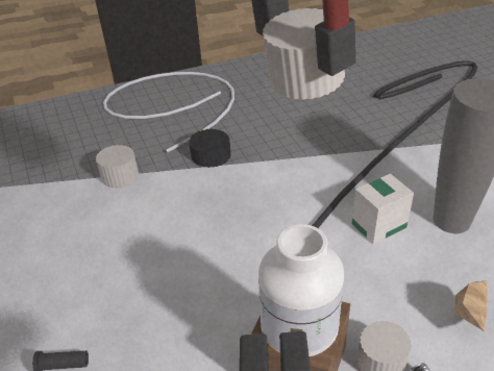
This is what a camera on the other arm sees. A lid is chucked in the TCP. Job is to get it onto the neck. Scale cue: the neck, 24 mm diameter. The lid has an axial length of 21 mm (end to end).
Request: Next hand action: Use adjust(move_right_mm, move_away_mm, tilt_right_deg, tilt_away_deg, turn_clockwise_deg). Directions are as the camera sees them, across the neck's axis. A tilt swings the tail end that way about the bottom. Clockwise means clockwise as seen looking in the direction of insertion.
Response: adjust(-0.2, -15.7, 6, 4, 0)
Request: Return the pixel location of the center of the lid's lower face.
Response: [307, 77]
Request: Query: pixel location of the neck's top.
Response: [302, 241]
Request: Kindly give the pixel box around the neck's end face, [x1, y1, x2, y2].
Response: [277, 224, 326, 259]
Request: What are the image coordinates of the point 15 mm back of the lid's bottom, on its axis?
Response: [304, 43]
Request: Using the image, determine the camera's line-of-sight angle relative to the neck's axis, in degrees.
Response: 44
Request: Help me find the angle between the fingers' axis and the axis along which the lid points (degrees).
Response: 0
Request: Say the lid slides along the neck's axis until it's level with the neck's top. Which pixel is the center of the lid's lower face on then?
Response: [303, 218]
